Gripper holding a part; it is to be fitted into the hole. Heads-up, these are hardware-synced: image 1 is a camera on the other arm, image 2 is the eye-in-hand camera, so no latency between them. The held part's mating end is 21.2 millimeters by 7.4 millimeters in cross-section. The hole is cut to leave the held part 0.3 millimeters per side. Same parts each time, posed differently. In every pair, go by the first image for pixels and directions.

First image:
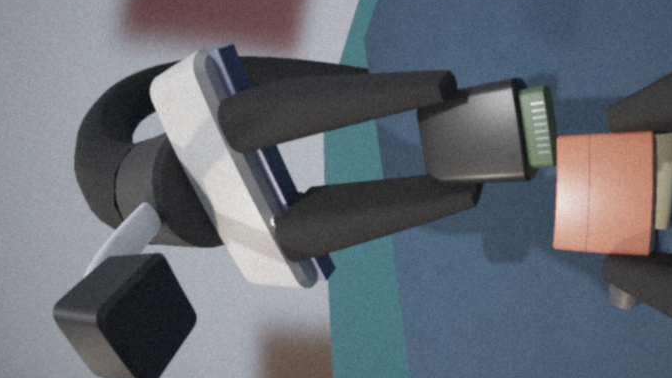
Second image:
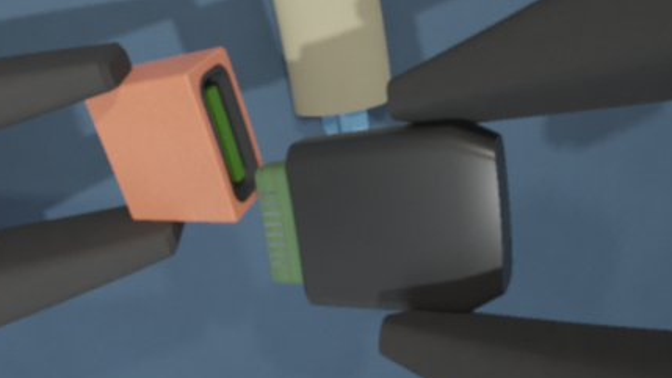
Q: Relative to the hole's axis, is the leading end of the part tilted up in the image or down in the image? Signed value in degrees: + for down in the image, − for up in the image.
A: -3

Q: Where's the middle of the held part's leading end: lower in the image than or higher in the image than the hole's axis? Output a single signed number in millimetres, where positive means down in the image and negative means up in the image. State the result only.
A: -17.4

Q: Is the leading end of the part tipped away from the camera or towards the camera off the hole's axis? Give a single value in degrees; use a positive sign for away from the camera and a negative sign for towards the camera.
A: +2

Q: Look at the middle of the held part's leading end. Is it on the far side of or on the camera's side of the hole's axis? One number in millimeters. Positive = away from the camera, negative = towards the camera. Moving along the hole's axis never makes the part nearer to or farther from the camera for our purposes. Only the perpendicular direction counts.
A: +1.0

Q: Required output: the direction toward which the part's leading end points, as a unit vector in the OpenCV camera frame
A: [0.70, -0.09, -0.71]

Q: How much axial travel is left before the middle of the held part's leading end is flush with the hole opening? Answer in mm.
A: 3.3 mm

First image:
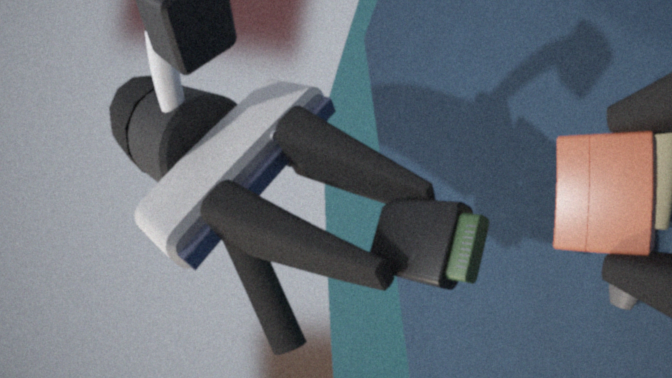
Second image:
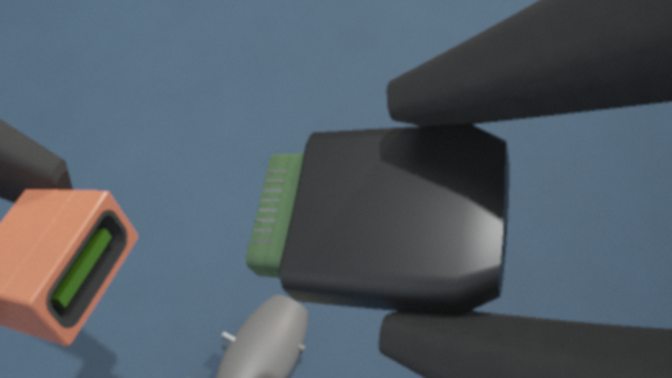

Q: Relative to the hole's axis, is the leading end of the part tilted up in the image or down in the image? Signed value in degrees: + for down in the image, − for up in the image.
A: 0

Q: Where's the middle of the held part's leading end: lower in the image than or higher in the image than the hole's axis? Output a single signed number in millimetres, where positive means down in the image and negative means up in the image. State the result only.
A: +17.7

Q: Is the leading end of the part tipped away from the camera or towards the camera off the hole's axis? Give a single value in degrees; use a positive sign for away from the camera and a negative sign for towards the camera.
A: 0

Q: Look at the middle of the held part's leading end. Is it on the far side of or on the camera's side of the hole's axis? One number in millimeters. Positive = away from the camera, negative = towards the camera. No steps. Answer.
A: +5.7

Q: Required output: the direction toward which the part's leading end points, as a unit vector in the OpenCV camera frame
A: [0.67, -0.04, -0.74]

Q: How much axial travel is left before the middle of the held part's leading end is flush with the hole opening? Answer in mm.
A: 27.8 mm

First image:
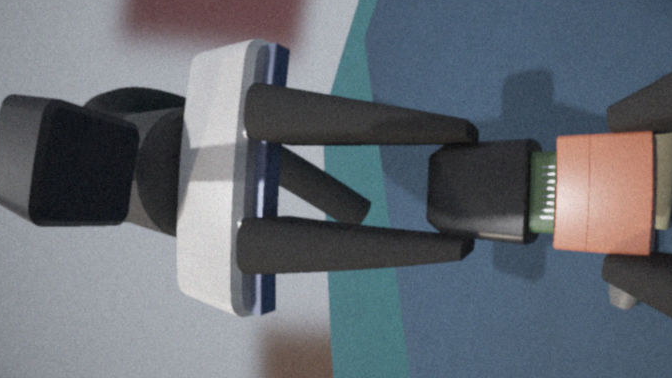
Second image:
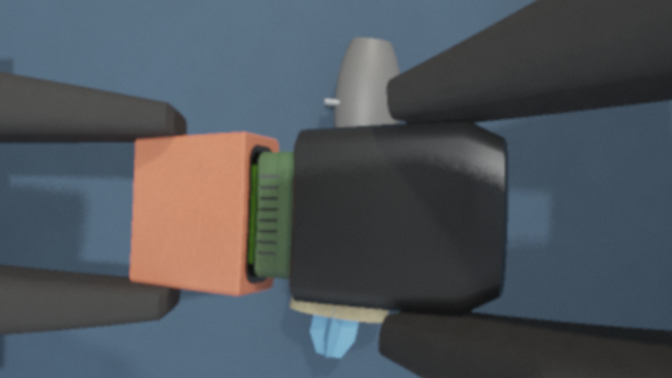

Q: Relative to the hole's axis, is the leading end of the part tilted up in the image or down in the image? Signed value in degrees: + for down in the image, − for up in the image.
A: 0

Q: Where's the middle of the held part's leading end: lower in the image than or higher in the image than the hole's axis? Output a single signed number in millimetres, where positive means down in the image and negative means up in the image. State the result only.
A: 0.0

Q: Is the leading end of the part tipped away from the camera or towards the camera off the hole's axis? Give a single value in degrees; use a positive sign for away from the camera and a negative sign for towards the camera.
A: 0

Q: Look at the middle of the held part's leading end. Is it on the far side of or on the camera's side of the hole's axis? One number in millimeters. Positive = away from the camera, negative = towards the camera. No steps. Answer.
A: 0.0

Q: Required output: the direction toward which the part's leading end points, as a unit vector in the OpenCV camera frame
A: [0.67, -0.04, -0.74]

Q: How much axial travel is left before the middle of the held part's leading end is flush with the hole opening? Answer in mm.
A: 1.1 mm

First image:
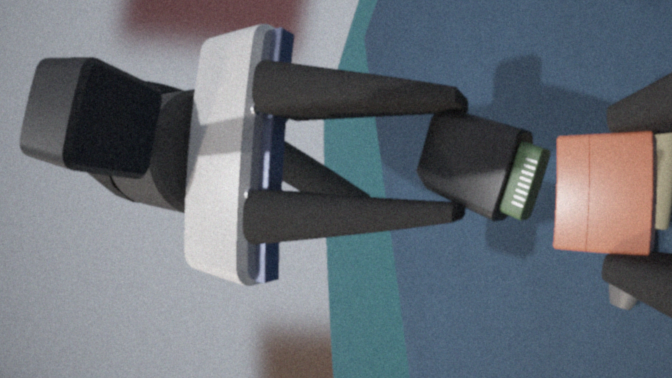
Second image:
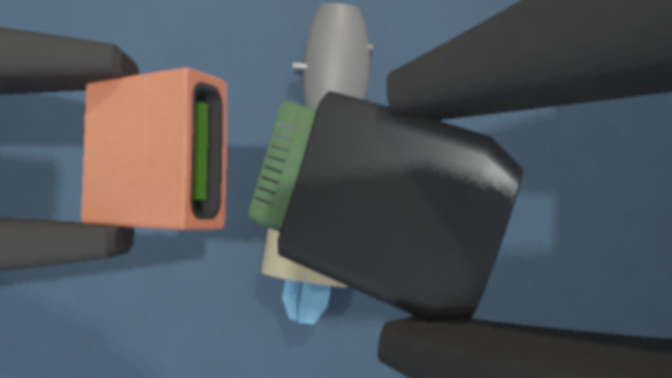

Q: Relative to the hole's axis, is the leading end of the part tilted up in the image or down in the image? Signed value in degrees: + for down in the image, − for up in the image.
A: +18

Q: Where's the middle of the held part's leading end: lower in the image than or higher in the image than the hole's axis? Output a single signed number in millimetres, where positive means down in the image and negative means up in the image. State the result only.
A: -1.8

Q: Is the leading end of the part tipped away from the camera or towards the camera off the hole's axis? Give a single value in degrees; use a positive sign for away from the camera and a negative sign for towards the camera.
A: -1

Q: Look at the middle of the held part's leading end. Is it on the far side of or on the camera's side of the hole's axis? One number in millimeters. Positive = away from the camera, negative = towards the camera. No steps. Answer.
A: +5.2

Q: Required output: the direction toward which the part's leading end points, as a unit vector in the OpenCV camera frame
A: [0.61, 0.27, -0.75]

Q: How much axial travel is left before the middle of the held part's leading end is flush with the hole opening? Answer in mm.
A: 10.3 mm
